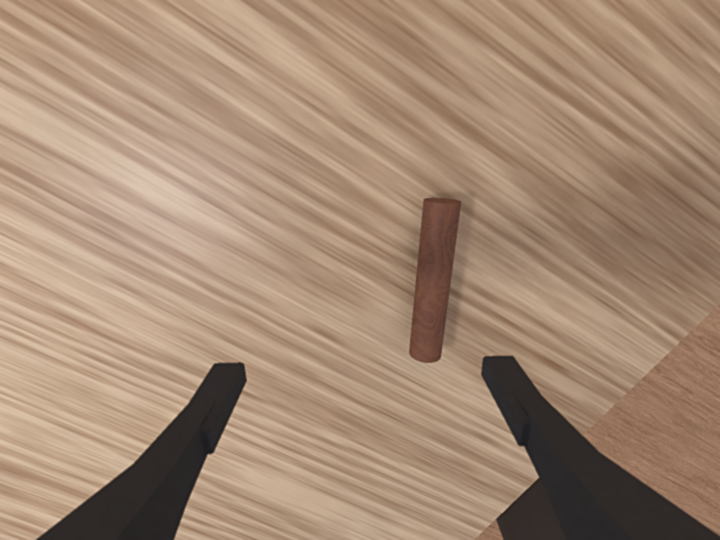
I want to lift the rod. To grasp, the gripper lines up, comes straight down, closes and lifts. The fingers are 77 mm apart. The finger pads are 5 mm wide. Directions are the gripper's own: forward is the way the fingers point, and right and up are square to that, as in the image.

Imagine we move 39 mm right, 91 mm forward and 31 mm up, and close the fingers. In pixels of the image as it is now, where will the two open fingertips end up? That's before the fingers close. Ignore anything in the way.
(360, 218) and (503, 214)

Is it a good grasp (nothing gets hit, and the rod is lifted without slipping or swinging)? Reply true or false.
true

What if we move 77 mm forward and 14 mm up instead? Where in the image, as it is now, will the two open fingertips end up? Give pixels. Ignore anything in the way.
(286, 258) and (435, 254)

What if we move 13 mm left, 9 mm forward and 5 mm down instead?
(218, 369) and (434, 363)

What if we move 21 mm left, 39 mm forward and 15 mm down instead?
(228, 347) and (401, 343)

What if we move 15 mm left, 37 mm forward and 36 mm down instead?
(247, 390) and (415, 386)

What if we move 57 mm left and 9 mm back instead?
(52, 394) and (304, 387)

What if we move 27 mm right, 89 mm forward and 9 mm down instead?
(341, 288) and (477, 285)

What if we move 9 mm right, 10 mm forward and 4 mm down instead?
(280, 363) and (495, 358)

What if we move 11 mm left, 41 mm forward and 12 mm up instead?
(245, 288) and (427, 284)
